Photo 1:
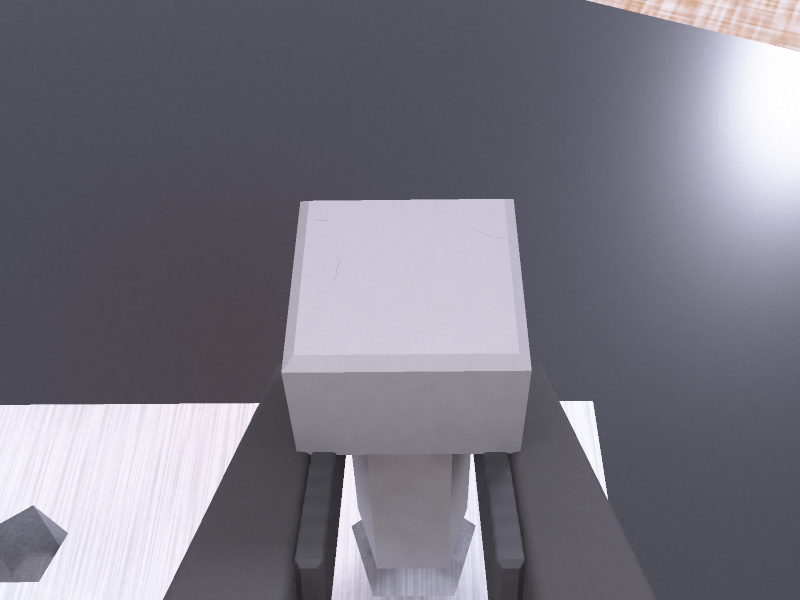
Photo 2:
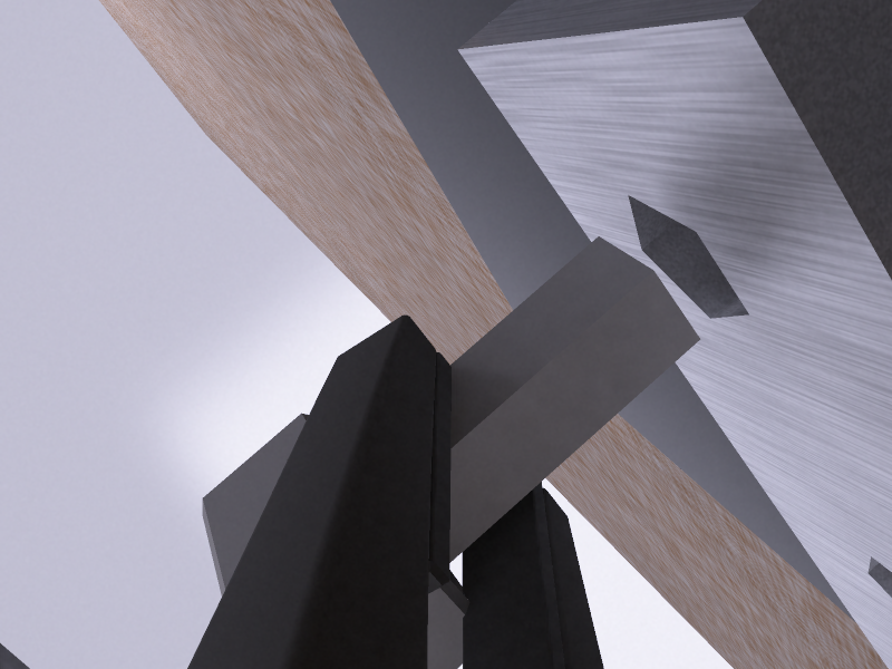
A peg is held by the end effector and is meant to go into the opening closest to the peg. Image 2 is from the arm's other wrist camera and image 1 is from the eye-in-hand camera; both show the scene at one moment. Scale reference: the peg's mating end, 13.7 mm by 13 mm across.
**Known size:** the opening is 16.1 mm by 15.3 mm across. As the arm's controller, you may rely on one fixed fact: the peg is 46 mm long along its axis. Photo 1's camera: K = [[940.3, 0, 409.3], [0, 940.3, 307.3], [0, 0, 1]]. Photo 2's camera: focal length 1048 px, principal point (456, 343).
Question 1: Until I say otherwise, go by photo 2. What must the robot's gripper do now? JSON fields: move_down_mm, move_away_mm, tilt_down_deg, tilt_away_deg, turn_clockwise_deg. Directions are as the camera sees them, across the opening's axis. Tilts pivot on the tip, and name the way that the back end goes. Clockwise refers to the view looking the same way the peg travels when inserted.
{"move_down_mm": 0.1, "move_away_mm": -0.4, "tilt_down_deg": 0, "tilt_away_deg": 0, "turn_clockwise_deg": 0}
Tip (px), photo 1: (412, 524)
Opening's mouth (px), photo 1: (413, 544)
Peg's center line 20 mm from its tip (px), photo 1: (410, 435)
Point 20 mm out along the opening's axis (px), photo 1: (412, 462)
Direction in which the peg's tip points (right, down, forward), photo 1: [0.01, 0.65, 0.76]
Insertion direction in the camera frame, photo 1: [0.01, 0.65, 0.76]
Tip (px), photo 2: (646, 293)
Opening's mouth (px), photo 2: (684, 262)
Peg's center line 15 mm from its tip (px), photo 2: (530, 396)
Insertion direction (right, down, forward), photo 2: [0.75, -0.65, 0.10]
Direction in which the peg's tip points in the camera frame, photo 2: [0.75, -0.65, 0.10]
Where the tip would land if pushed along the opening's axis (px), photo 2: (682, 262)
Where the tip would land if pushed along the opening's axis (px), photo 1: (412, 541)
